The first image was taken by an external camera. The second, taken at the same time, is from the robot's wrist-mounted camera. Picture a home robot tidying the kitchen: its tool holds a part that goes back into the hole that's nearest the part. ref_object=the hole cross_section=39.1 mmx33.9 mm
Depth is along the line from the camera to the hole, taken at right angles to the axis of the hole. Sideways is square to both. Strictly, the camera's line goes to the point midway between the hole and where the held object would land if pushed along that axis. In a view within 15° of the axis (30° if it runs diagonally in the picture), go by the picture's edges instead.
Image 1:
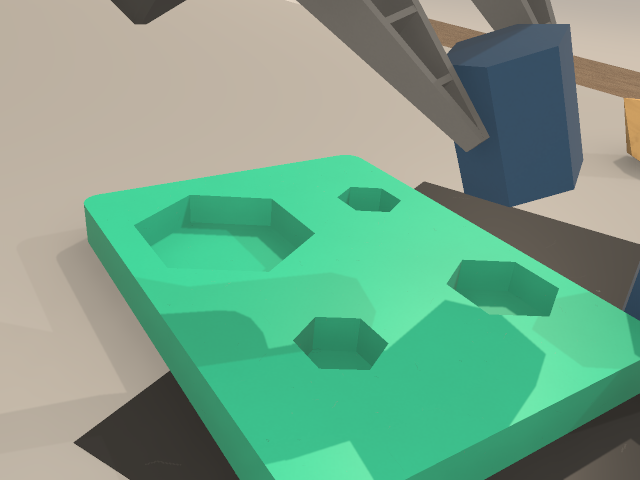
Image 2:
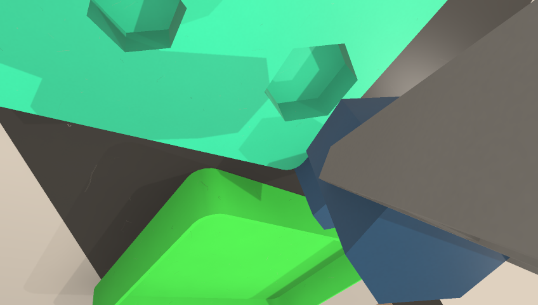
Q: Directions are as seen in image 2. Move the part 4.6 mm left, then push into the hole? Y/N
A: No. Swing the part's back end 20.7 degrees to the far side, pivoting on its leading end. Then make that move, and slide it straight in.
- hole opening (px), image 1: [503, 286]
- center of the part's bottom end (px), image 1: [523, 176]
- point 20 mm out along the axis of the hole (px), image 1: [516, 233]
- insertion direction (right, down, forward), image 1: [-0.08, 0.88, 0.47]
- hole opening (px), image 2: [312, 85]
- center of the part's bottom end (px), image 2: [365, 147]
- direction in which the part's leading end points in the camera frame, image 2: [-0.07, -0.50, 0.86]
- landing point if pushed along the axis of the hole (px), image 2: [322, 79]
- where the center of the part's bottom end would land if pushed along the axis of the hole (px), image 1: [498, 278]
